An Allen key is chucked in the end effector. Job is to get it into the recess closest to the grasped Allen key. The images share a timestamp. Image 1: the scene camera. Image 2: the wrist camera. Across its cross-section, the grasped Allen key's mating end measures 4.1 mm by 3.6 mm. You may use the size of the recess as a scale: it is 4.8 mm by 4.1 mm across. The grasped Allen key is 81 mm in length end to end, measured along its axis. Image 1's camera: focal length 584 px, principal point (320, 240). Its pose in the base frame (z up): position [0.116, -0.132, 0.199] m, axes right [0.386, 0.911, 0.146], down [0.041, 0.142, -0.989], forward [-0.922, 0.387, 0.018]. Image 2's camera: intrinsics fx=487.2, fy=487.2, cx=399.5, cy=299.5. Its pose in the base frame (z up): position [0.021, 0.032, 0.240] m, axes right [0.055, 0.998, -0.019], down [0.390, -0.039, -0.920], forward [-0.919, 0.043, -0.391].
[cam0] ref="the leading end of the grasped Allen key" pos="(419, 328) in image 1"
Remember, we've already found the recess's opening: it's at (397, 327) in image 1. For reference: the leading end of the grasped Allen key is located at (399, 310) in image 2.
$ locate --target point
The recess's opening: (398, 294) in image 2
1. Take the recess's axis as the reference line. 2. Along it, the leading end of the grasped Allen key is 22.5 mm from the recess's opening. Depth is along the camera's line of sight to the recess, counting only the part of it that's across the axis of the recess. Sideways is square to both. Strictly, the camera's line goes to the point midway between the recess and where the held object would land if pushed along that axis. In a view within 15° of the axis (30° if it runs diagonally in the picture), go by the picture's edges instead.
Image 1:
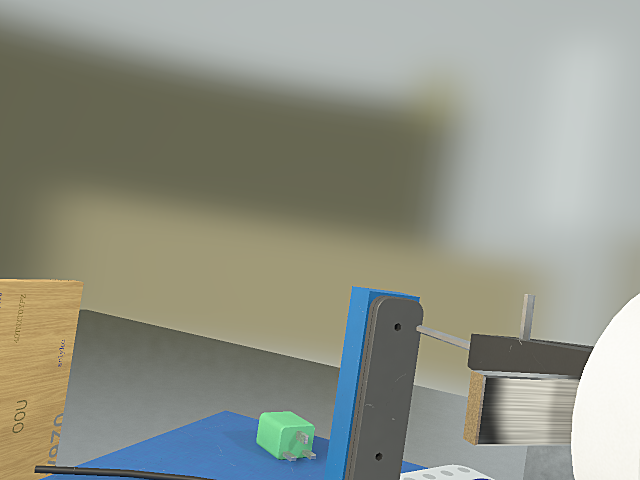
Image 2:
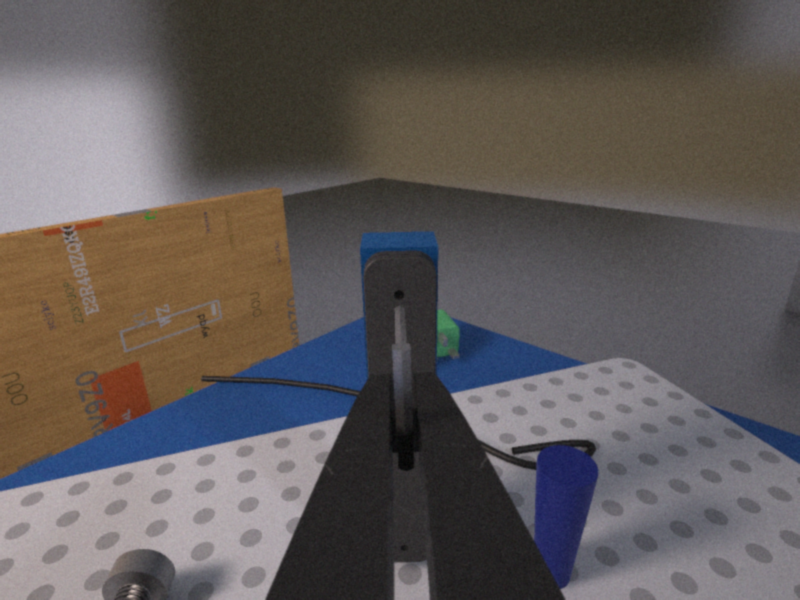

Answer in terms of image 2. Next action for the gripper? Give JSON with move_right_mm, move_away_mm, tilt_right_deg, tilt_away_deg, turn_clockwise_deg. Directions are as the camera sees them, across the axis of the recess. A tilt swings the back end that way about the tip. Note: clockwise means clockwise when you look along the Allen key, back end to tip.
{"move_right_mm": 0.0, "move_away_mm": 3.2, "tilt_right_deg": 0, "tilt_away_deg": 0, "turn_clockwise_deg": 1}
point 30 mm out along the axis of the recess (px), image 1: (426, 337)
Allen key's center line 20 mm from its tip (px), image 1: (440, 335)
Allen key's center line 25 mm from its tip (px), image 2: (401, 342)
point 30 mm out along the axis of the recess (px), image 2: (400, 327)
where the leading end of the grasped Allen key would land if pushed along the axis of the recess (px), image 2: (398, 287)
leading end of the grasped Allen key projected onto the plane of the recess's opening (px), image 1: (398, 321)
